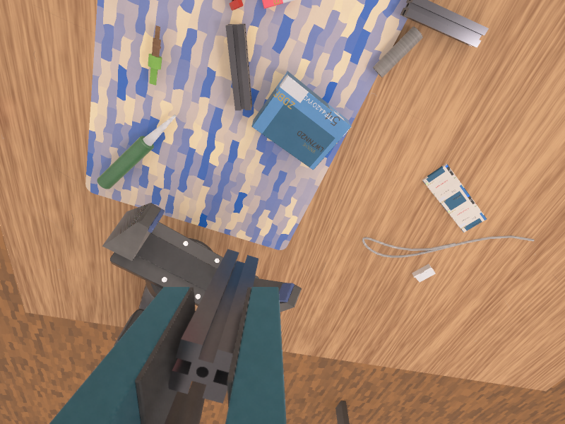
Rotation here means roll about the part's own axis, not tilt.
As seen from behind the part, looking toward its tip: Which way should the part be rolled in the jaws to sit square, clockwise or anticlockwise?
Anticlockwise
